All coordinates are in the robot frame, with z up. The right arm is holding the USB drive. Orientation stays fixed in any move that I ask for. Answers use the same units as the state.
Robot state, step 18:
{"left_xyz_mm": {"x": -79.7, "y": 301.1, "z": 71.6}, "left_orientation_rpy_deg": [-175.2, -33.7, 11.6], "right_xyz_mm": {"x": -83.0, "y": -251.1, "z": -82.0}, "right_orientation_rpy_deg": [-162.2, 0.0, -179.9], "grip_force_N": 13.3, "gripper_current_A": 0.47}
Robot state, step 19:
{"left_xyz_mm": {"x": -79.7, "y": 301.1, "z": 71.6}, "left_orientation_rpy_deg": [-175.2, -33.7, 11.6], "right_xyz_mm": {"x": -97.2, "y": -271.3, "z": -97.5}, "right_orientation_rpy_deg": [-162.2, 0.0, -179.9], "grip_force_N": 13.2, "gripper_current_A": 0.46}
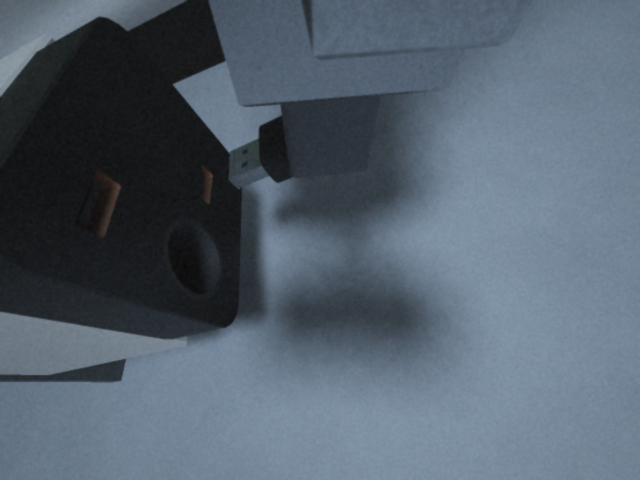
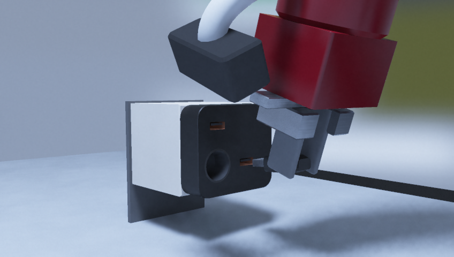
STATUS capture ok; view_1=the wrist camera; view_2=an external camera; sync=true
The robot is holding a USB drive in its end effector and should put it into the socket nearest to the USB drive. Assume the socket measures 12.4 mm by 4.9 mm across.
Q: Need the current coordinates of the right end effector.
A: {"x": -97.2, "y": -271.3, "z": -97.5}

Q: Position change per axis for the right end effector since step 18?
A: {"x": -14.2, "y": -20.2, "z": -15.5}

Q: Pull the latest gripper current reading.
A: 0.46 A
